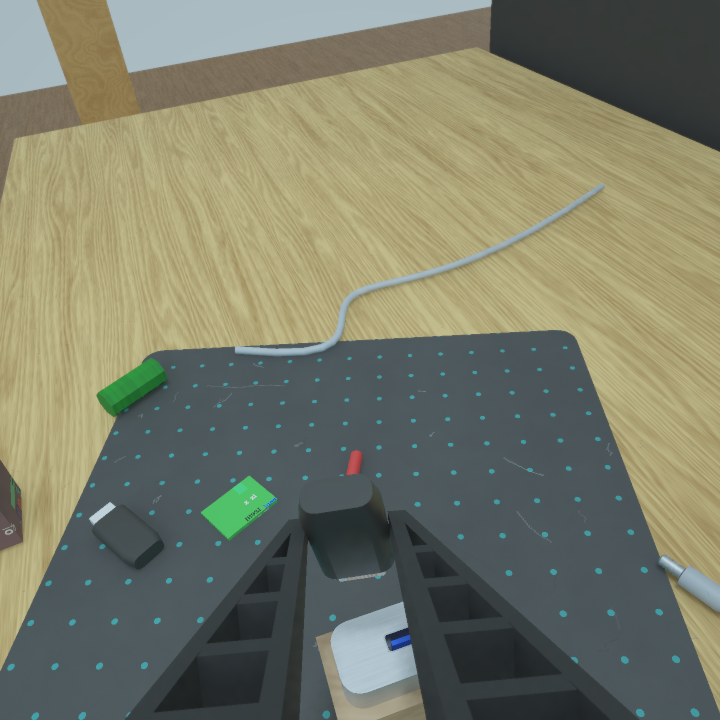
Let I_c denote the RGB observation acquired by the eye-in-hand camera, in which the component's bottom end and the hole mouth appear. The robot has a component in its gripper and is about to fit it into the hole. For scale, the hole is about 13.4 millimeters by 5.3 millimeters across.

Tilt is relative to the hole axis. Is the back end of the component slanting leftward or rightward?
It slants leftward.
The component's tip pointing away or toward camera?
away
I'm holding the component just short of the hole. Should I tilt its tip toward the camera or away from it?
Toward the camera.
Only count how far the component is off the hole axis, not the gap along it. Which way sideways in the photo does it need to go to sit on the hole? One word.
right
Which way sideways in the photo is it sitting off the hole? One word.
left
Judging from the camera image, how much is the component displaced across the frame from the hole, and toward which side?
10.8 mm toward the left
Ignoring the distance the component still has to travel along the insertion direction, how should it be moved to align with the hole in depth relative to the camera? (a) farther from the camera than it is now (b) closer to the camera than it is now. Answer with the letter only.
b
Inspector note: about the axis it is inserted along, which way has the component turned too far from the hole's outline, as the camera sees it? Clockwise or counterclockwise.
clockwise
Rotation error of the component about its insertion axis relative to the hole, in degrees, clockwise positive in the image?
+13.2
